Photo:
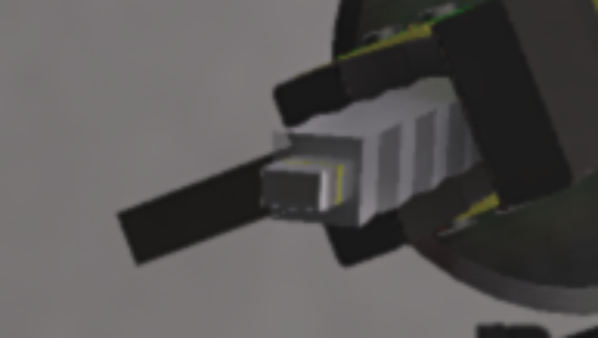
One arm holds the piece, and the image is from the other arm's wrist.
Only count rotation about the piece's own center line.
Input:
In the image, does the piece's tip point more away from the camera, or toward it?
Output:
toward

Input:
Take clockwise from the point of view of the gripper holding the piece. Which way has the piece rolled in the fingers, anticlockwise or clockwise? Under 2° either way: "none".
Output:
anticlockwise
